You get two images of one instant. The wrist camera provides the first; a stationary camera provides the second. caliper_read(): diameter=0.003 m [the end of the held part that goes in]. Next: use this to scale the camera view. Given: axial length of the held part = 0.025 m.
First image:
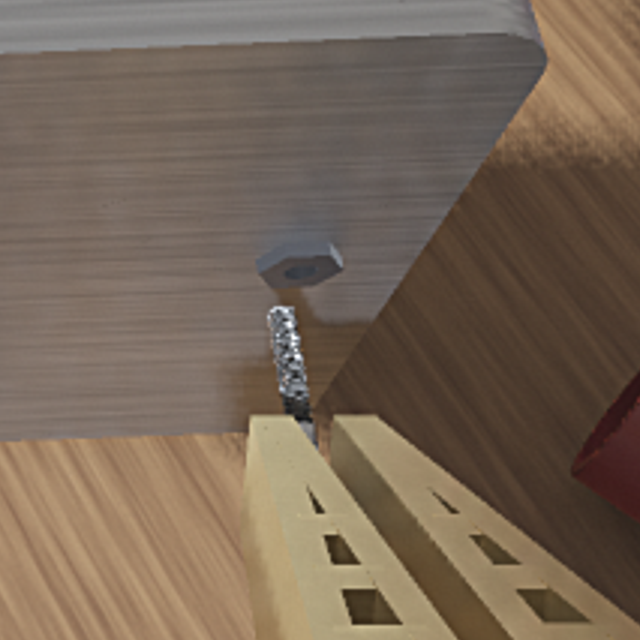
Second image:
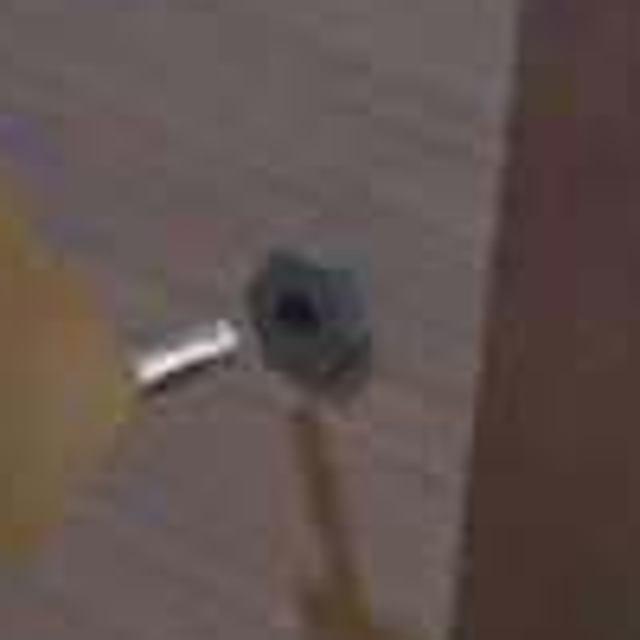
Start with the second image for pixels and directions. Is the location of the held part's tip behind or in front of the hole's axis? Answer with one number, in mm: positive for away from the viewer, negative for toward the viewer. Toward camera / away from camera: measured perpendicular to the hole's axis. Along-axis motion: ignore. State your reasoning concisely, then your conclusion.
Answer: The second image: tip at (223,346), hole at (297,318)
The first image: tip at (280,312), hole at (300,272)
Let g be the gap along the axis, d the offset away from the second image's camera, and s the offset downward in the second image
s ≈ 0.0 mm
In the second image it looks 4.9 mm out along the axis: 0.72 g + 0.69 d = 4.9
In the first image it looks -2.9 mm across the axis (right is positive): -0.95 d + 0.32 s = -2.9
Solving: g = 3.9 mm, d = 3.1 mm
So: +3.1
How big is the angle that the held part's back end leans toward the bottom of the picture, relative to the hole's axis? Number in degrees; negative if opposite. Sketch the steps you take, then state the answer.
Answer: Tip at (223,346)
10 mm back along its center line: (110,386)
If it were straight, that would be at (112,389)
The difference has a component of 3.2 px toward the top of the picture
At about 16.45 px/mm, that's 3.2 / 16.45 = 0.2 mm
Its back end leans asin(0.2 / 10) = 1° that way, so its tip points toward the bottom of the picture
So: -1
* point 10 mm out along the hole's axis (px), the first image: (317,356)
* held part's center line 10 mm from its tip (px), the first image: (295,397)
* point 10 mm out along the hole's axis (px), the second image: (187,360)
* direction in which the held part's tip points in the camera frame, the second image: [0.71, -0.16, 0.69]
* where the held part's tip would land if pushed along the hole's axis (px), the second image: (265,330)
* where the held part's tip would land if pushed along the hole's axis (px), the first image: (274,279)
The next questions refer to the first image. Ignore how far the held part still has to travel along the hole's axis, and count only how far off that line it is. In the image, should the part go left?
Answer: No
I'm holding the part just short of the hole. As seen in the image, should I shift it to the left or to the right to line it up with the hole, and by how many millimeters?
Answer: To the right, 2.9 mm
